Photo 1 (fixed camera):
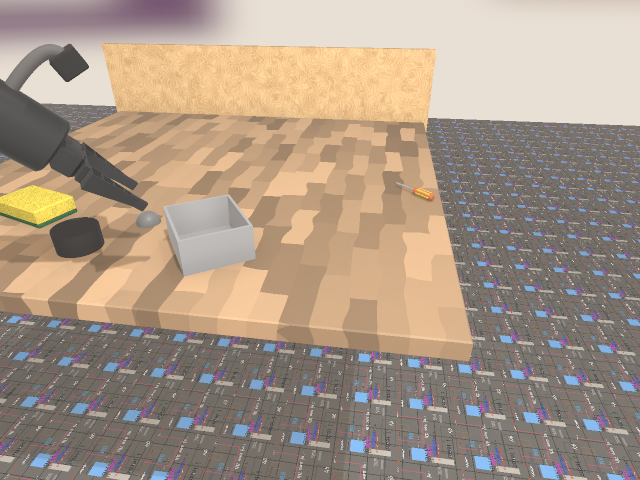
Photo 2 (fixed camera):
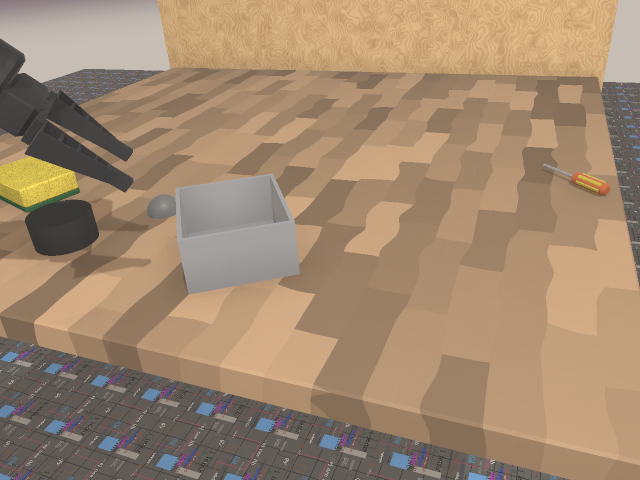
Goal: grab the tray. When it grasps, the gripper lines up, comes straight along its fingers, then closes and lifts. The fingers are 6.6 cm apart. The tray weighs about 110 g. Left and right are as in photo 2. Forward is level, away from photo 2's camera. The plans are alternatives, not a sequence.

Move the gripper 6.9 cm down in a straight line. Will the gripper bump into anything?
No

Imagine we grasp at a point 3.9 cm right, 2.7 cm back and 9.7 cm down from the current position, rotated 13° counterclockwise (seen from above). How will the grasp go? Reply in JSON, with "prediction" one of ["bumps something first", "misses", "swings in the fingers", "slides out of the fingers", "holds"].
{"prediction": "slides out of the fingers"}

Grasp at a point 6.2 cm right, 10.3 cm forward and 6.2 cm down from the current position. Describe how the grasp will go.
It's held firmly, and lifts cleanly.

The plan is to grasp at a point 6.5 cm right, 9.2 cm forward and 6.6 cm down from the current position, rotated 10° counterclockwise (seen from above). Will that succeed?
Yes

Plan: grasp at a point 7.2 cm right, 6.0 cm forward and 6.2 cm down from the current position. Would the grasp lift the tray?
Yes

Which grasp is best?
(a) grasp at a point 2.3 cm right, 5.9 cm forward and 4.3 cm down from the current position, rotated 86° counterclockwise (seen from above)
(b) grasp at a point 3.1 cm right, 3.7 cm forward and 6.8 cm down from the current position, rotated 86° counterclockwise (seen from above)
(b)

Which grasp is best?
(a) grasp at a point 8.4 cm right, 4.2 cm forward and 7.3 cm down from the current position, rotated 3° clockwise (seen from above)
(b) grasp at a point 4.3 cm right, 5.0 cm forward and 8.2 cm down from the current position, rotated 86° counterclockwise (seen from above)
(b)

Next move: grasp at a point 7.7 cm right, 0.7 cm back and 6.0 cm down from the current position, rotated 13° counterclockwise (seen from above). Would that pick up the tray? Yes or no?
Yes
